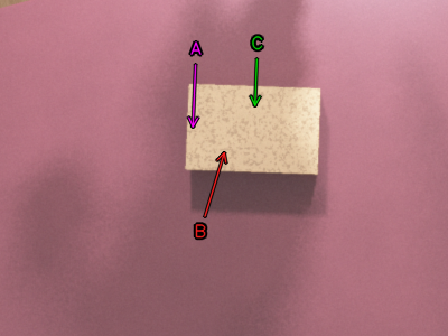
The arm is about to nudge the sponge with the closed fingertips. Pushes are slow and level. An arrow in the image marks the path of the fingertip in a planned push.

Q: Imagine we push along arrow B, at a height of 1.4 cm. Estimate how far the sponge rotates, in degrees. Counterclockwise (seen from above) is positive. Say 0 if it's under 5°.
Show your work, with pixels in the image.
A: The push goes from (204, 216) to (224, 152).
In the image, it goes mostly up.
The center of mass is at (254, 129).
The push's line passes left of the center of mass.
Pushing up, left of the center of mass, turns it clockwise.
Answer: -18
